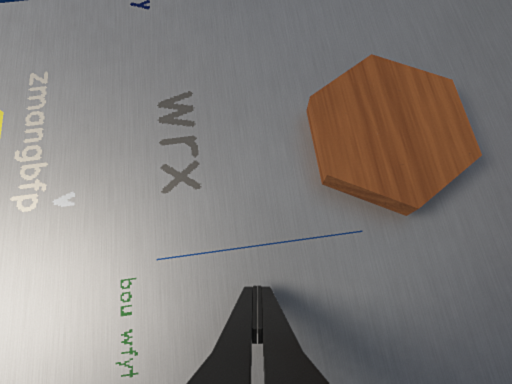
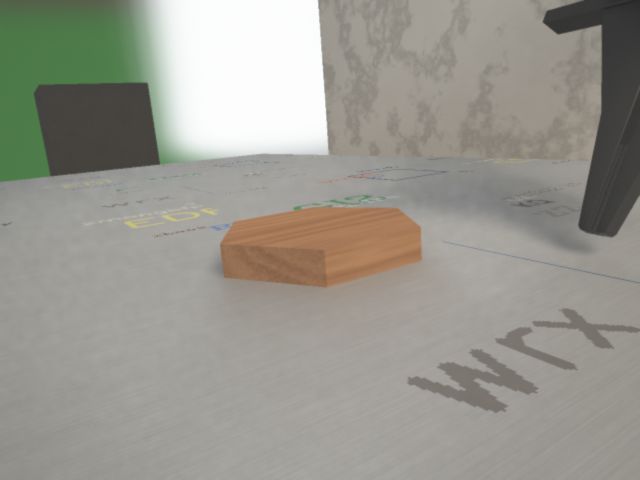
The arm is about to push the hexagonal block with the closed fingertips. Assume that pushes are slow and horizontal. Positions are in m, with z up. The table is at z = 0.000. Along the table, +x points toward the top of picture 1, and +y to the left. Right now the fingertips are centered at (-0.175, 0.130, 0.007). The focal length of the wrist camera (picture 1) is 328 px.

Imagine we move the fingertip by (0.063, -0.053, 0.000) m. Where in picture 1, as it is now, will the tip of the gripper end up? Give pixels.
(370, 150)

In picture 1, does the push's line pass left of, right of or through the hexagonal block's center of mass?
Through it

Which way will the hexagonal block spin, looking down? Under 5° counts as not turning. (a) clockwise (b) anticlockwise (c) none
c

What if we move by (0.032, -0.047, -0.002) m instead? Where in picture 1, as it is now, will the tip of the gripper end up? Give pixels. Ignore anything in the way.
(362, 216)

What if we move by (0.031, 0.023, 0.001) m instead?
(203, 217)
